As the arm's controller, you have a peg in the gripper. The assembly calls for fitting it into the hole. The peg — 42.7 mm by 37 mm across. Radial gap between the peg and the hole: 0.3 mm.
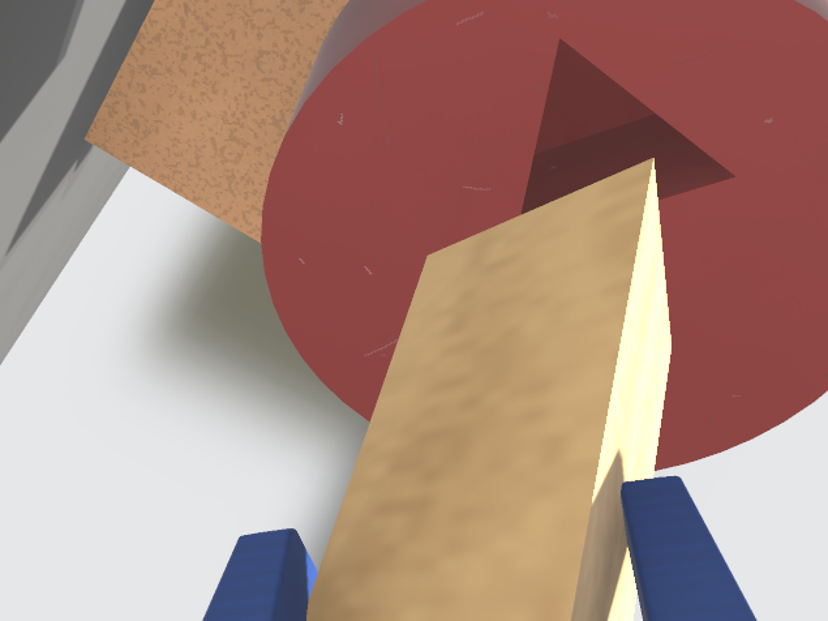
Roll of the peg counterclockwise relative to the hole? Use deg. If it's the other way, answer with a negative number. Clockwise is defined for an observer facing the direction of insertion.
-40
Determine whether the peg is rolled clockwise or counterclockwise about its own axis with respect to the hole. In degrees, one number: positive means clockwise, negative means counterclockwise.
40
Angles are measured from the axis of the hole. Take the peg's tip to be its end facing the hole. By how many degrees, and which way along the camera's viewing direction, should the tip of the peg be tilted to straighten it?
13° away from the camera
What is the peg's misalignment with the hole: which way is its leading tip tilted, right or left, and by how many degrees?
Right, 14 degrees
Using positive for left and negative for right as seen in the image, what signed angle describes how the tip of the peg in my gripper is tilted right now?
-14°
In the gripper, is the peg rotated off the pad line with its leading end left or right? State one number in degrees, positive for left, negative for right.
-19
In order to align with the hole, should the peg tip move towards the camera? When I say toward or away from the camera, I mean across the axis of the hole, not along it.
No
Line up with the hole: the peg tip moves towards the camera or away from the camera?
Away
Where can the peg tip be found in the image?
[579, 261]
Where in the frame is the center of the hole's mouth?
[602, 159]
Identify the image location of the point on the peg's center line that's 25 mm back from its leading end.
[546, 405]
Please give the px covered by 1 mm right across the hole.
5.5
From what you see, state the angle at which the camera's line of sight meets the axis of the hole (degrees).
32°
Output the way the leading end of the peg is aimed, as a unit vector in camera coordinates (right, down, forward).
[0.28, -0.81, 0.52]
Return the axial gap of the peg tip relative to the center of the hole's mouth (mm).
37.2 mm
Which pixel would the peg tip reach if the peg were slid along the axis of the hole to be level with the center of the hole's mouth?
[567, 136]
